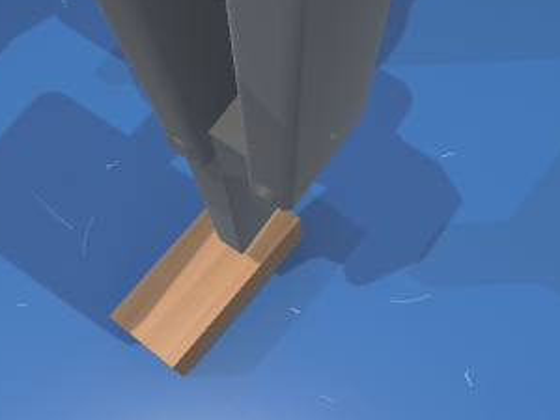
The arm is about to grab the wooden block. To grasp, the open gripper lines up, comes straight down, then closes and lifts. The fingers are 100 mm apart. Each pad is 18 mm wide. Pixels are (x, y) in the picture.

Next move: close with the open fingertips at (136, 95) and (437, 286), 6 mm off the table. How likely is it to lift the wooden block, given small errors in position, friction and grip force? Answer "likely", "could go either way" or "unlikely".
could go either way
